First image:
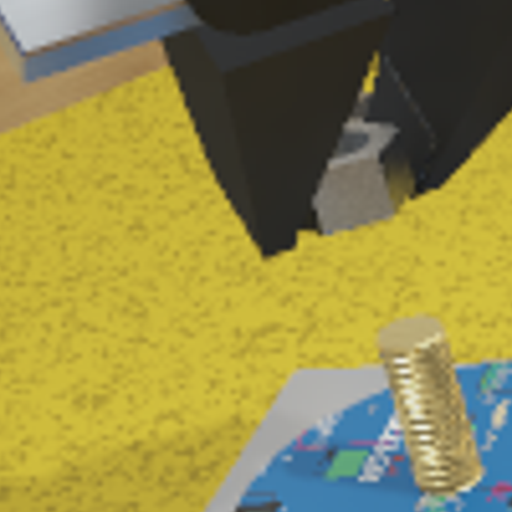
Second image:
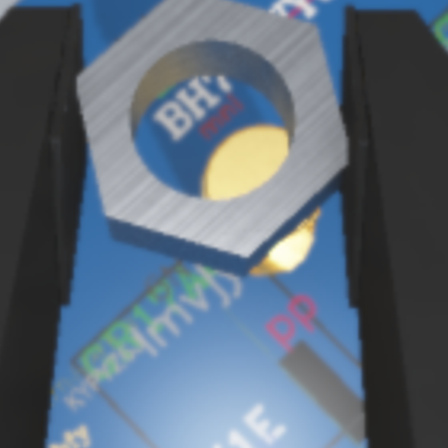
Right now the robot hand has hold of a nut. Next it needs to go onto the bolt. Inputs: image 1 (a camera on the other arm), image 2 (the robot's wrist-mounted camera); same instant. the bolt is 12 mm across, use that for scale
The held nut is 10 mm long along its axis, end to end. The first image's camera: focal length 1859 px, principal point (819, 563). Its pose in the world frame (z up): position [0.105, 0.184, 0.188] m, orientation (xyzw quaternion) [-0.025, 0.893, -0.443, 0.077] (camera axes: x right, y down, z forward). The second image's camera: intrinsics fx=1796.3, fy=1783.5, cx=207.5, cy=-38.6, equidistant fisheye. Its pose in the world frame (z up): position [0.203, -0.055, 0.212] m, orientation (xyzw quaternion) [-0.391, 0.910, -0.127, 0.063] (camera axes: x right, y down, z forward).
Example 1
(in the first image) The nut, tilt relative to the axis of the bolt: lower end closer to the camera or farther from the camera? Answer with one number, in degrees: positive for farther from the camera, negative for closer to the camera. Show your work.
Lower end at (348, 208)
10 mm back along its center line: (330, 147)
If it were straight, that would be at (330, 149)
The difference has a component of 1.5 px farther from the camera
At about 2.48 px/mm, that's 1.5 / 2.48 = 0.6 mm
Its top leans asin(0.6 / 10) = 3° that way, so its lower end points closer to the camera
Answer: -3
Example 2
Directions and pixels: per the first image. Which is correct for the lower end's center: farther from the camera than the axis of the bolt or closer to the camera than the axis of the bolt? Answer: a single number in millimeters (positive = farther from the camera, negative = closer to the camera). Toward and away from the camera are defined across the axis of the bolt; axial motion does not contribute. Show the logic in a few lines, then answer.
Lower end at (348, 208), bolt at (409, 332)
Gap along the axis ≈ 25.0 mm
Pushed straight on, it lands at (388, 345)
Its miss has a component of 8.1 px closer to the camera
Scale that way ≈ 2.81 px/mm
Offset = 8.1 / 2.81 = 2.9 mm
Answer: -2.9
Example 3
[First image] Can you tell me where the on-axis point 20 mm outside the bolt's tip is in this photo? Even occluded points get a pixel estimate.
(378, 223)
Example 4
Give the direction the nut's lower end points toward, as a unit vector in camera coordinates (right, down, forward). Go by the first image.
[0.13, 0.83, 0.55]
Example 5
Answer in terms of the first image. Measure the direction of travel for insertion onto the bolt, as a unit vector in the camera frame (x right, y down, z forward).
[0.11, 0.79, 0.60]
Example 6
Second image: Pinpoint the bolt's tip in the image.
(264, 183)
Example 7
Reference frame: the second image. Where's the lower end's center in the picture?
(211, 149)
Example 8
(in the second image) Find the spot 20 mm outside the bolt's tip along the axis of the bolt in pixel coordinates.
(267, 146)
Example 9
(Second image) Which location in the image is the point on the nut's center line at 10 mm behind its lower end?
(212, 119)
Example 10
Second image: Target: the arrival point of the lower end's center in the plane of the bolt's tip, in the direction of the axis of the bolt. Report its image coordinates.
(215, 195)
